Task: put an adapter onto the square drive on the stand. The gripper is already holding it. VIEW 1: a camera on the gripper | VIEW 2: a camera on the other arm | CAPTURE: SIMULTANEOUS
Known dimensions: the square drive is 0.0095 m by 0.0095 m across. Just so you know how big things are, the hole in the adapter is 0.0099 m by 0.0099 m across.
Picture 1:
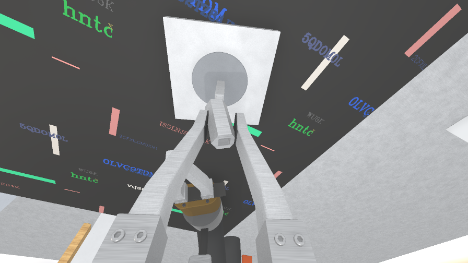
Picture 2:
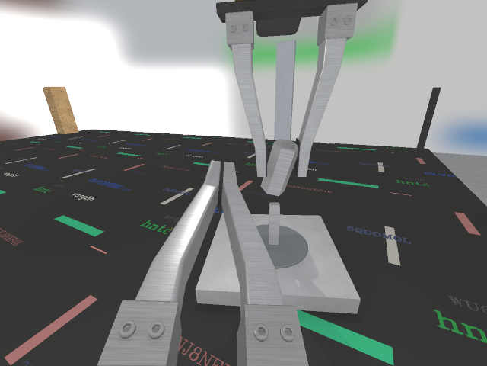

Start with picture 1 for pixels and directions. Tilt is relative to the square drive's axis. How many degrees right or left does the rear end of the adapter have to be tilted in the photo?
14° left.
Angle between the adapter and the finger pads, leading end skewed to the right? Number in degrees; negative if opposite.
-13
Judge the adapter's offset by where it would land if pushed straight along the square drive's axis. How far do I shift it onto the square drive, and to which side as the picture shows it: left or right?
2.4 mm to the right
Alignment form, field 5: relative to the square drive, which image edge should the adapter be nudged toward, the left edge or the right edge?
Right edge
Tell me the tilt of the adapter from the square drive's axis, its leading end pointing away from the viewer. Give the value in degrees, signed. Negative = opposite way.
-12
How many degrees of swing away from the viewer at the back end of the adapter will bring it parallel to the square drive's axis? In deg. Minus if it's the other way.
-12
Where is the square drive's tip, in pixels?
(219, 99)
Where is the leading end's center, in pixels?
(215, 106)
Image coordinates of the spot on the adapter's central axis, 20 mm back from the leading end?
(219, 121)
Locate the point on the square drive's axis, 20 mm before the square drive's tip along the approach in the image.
(218, 108)
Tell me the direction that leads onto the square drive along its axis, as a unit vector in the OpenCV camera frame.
[-0.02, -0.60, 0.80]
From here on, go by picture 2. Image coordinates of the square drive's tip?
(274, 203)
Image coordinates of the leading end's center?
(272, 188)
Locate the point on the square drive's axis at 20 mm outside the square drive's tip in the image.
(275, 183)
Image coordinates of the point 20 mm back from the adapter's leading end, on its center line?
(278, 170)
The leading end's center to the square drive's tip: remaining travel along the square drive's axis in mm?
14.9 mm
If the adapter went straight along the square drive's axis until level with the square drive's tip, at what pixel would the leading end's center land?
(272, 203)
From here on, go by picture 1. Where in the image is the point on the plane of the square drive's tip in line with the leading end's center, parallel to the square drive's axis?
(216, 99)
